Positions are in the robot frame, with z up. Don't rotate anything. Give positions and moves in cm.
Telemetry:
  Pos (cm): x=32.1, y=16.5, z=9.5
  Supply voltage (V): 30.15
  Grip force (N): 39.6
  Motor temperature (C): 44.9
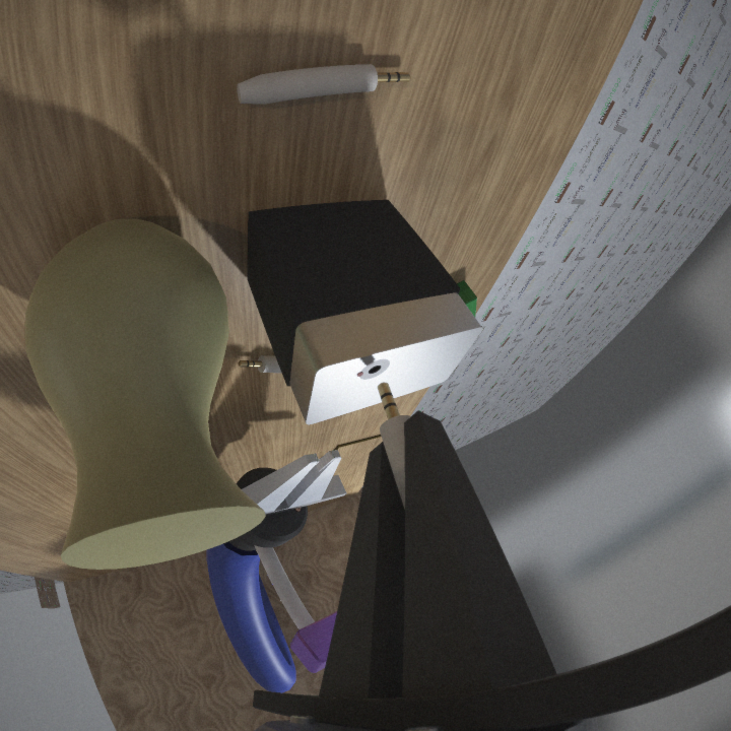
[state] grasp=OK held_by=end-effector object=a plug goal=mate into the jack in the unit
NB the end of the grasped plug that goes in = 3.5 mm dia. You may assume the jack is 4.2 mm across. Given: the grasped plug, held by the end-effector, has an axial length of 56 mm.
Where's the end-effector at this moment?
x=32.1, y=16.5, z=9.5
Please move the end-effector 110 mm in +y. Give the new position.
x=32.1, y=27.5, z=9.5
